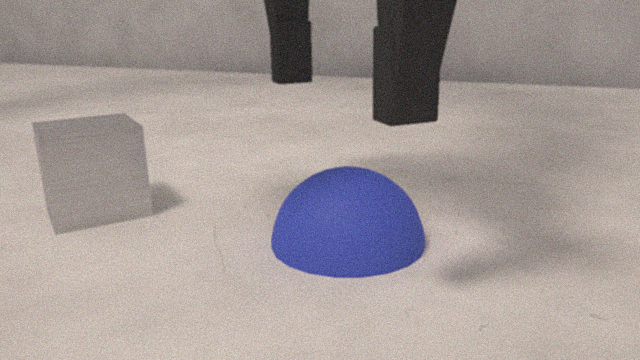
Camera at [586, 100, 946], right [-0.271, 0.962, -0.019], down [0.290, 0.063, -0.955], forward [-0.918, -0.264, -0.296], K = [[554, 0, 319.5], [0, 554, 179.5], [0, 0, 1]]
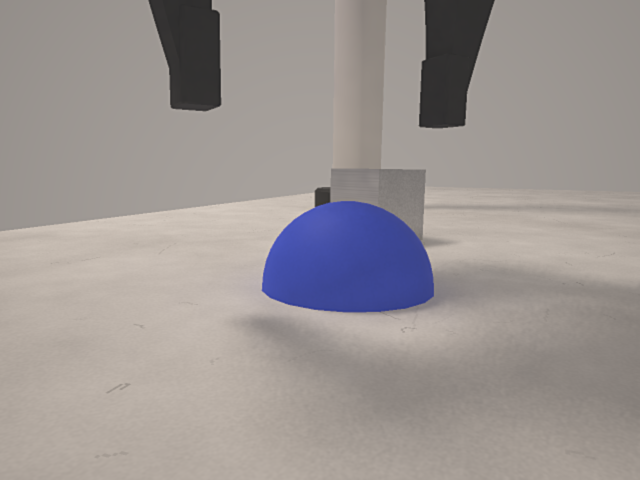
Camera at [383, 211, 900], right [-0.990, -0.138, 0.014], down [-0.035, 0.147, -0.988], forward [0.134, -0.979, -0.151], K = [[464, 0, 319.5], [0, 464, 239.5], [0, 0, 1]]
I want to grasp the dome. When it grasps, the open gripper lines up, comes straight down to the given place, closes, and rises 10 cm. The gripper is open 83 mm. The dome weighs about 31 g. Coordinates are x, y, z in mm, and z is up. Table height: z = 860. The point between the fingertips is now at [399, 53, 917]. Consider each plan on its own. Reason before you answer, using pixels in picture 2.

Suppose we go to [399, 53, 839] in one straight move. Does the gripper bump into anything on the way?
Path of the gripper's tip: [336, 118] to [332, 341]
Height above the table: 57 mm to -21 mm
After 57 mm, a finger hits the table at [413, 269].
Answer: Yes

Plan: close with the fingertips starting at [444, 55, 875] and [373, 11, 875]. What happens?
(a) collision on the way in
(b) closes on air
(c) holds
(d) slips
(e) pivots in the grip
Open fingertips: [209, 238] and [405, 229]
Their height above the table: 15 mm
Way in: clear.
The fingers overlap it by 6 mm from their tips.
They meet a corner or a slope.
That's too steep for friction to hold.
Answer: d
